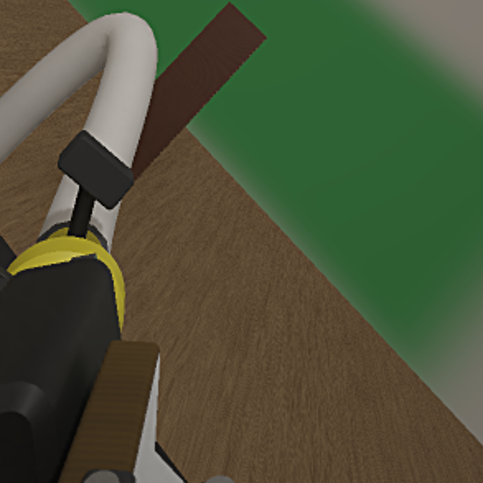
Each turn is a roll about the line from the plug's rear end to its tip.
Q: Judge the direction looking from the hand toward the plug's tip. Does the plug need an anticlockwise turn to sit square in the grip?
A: No
